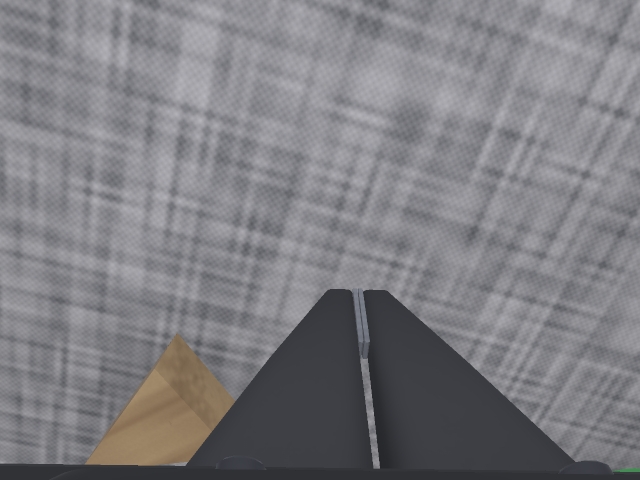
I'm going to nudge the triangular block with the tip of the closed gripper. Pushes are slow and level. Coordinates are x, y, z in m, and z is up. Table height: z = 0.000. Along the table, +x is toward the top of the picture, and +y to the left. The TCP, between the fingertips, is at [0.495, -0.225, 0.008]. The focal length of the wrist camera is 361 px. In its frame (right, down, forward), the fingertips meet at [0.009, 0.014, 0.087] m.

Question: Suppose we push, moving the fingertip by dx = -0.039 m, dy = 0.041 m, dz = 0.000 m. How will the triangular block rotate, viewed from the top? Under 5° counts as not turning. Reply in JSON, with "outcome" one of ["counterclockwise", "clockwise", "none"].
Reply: {"outcome": "clockwise"}

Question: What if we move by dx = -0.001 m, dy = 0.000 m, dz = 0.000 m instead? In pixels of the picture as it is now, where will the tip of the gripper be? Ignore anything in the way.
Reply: [356, 301]

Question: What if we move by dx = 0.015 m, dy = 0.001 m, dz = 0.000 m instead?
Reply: [353, 238]

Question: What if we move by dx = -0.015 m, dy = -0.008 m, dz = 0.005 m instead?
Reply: [390, 359]

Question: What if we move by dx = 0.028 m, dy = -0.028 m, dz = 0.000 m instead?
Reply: [492, 182]

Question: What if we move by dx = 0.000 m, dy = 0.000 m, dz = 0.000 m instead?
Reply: [358, 297]

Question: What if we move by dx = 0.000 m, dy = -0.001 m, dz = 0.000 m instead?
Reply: [360, 296]
